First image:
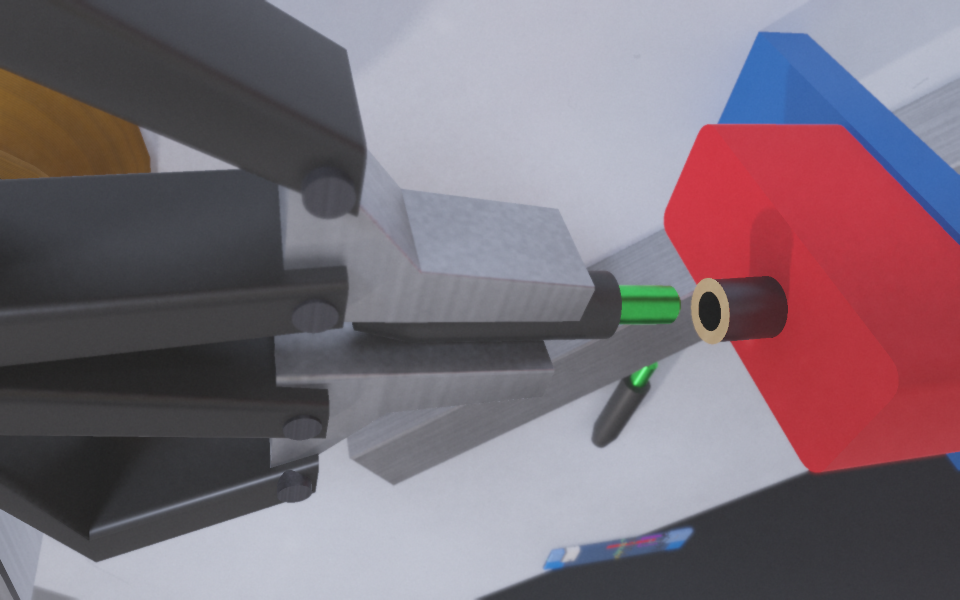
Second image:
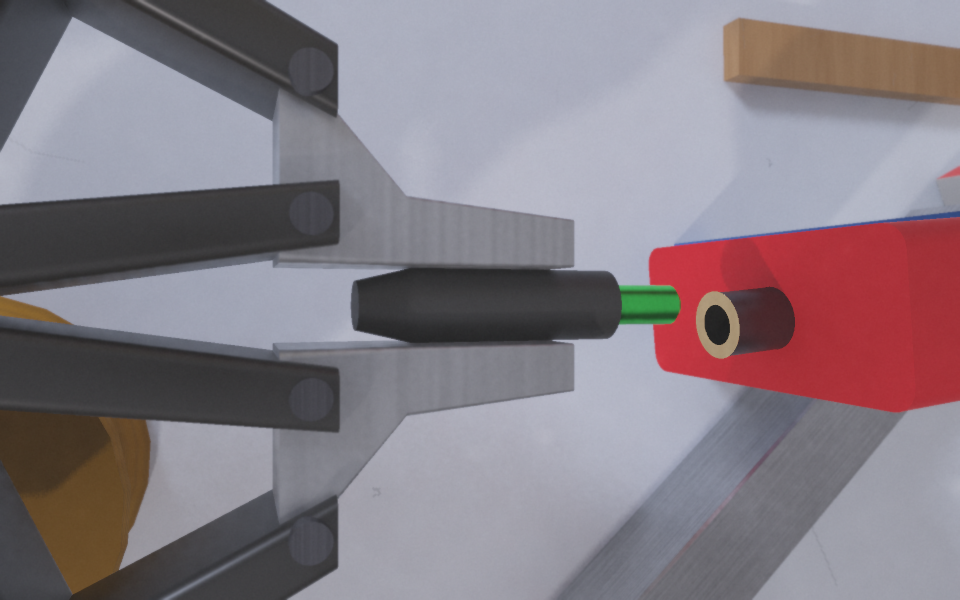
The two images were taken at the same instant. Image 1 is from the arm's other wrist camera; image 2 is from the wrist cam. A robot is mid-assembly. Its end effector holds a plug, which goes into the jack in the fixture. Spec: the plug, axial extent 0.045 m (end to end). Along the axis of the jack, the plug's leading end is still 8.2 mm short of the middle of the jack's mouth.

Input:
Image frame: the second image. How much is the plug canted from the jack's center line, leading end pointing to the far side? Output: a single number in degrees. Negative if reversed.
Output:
+1
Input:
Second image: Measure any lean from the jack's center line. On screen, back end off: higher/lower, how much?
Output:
Higher, 5°
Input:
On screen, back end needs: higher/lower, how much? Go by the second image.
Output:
Lower, 5°
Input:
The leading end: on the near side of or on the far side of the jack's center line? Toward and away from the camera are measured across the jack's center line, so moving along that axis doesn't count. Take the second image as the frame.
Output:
near side
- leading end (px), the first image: (673, 304)
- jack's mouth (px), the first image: (709, 311)
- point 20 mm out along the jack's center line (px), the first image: (586, 320)
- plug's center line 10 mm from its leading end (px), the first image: (610, 304)
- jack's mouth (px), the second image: (717, 324)
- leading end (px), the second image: (673, 304)
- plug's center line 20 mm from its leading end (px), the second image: (544, 305)
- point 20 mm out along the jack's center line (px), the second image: (596, 339)
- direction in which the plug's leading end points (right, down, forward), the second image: [0.95, 0.00, 0.33]
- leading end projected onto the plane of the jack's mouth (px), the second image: (721, 299)
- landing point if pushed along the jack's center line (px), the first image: (723, 301)
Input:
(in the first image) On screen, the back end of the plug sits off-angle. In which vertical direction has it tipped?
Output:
Up
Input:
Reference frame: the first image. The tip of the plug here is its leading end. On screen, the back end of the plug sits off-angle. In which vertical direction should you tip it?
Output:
Down
